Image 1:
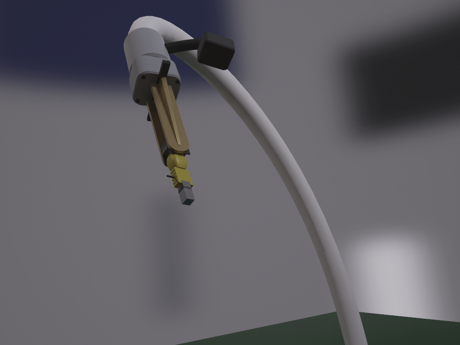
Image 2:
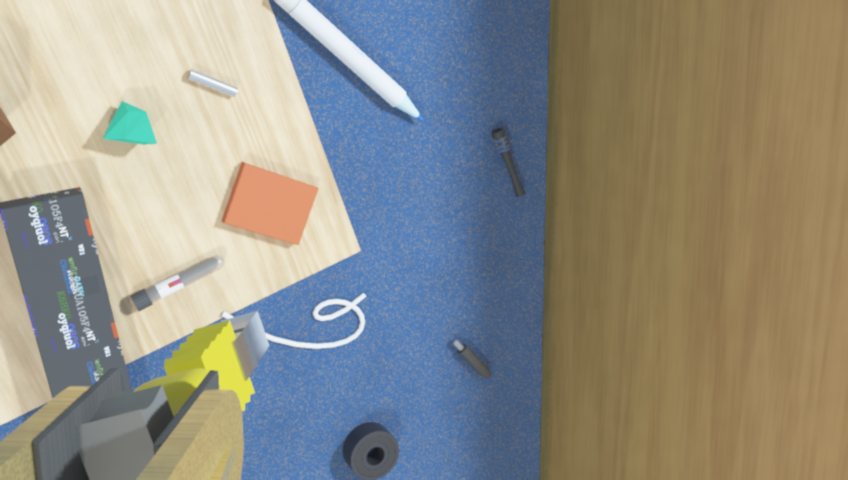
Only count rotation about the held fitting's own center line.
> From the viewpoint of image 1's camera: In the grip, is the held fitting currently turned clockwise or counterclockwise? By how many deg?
clockwise, 16°
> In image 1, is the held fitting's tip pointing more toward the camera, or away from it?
toward
